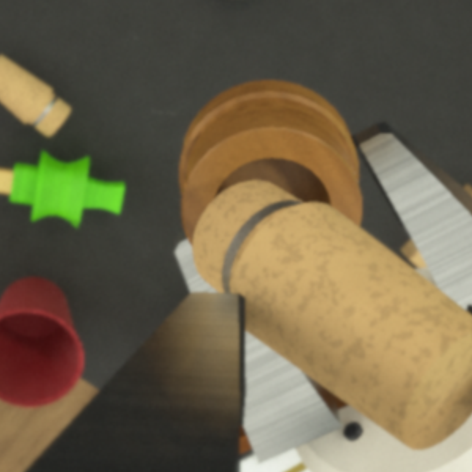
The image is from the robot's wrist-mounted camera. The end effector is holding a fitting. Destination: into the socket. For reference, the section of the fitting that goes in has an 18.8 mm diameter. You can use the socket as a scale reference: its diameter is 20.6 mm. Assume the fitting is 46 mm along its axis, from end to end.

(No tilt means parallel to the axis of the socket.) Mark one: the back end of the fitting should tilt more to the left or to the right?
left
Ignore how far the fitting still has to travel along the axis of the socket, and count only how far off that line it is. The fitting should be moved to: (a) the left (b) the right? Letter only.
b
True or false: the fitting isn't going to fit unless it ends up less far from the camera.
False
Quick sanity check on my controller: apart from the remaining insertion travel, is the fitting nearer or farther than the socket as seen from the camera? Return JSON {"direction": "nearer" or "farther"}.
{"direction": "nearer"}
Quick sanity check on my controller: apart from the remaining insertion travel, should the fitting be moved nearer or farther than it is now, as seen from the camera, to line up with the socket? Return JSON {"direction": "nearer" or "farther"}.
{"direction": "farther"}
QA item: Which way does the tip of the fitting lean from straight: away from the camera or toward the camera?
The tip leans 4.1° toward the camera.
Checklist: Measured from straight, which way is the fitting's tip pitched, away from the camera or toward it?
The tip is pitched 4.1° toward the camera.
